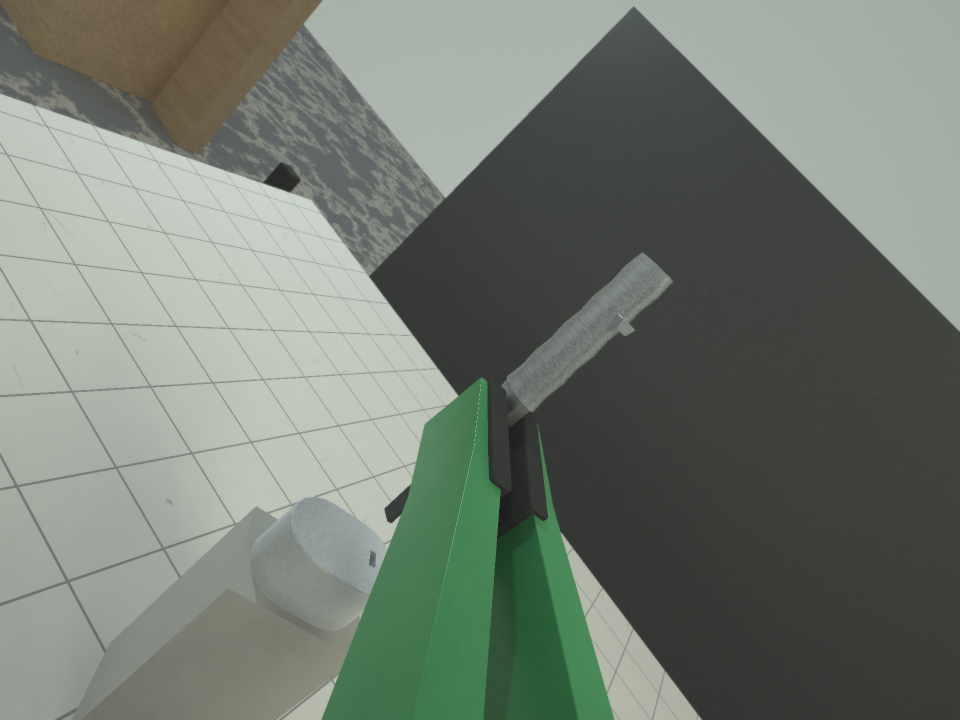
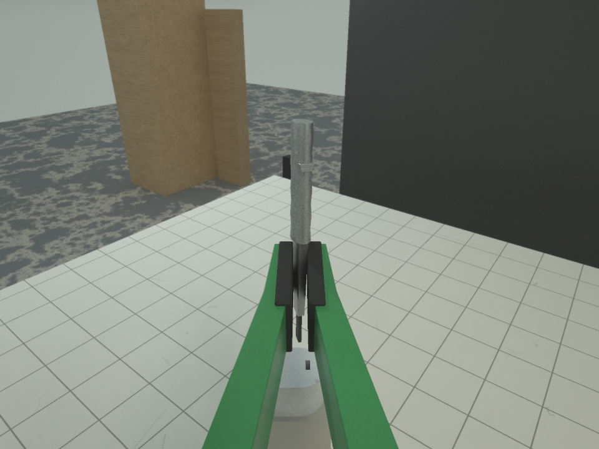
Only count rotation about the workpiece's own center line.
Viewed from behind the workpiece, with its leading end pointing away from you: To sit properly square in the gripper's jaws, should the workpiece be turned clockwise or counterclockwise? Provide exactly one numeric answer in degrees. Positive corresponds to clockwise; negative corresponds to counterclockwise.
14
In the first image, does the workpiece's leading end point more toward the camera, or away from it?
Away
